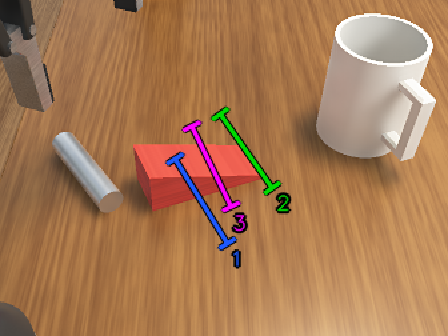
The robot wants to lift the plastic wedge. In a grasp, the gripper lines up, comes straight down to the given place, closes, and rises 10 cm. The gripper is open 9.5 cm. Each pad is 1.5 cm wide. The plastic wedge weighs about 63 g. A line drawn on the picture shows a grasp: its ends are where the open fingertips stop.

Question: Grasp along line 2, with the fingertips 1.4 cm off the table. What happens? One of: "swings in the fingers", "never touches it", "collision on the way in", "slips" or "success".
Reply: never touches it
